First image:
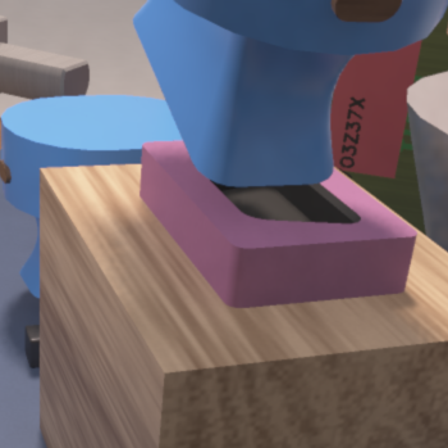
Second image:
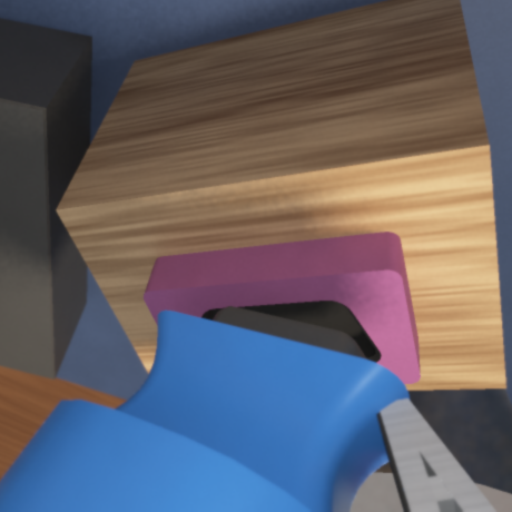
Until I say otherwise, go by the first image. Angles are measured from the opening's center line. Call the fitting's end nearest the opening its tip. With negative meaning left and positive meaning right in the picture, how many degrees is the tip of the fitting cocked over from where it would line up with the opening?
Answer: -9°
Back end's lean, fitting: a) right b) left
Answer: a
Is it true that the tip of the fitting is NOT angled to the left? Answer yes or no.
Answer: no
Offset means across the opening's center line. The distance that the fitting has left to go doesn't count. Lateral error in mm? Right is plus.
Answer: -10 mm
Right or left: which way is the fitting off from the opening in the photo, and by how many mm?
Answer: Left, 10 mm
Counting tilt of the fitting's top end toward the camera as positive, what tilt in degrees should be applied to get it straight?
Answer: -18°
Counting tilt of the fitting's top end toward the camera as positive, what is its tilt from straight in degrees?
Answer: 18°
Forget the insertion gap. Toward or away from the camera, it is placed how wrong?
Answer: Too far away from the camera
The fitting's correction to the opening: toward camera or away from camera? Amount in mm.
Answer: Toward camera, 1 mm.
